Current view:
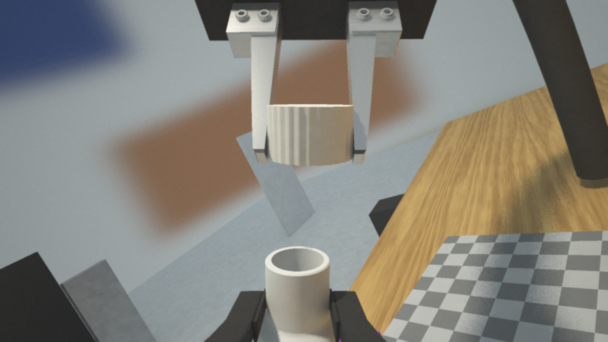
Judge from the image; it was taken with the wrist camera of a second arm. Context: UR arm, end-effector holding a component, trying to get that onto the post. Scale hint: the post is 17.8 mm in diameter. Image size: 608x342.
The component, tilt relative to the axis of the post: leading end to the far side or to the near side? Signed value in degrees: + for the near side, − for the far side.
-4

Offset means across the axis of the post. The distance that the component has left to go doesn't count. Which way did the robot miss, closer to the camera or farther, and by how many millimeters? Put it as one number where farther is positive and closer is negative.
+11.8 mm

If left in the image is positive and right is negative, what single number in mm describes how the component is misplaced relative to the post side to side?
-3.5 mm

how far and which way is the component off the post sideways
3.5 mm right

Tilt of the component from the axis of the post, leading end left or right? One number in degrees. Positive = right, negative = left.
0
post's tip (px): [297, 258]
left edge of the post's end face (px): [265, 258]
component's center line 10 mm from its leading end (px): [310, 123]
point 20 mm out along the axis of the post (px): [297, 187]
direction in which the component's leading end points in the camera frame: [0.00, 0.97, 0.23]
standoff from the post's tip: 0.0270 m
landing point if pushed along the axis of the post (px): [309, 242]
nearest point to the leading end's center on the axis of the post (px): [297, 161]
